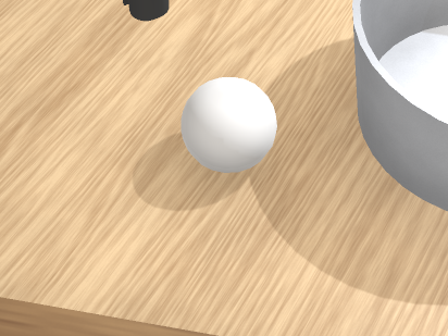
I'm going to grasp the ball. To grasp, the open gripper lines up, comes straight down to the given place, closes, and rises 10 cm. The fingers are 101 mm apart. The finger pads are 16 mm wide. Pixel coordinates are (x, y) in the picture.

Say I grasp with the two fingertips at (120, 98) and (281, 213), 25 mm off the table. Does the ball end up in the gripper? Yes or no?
No
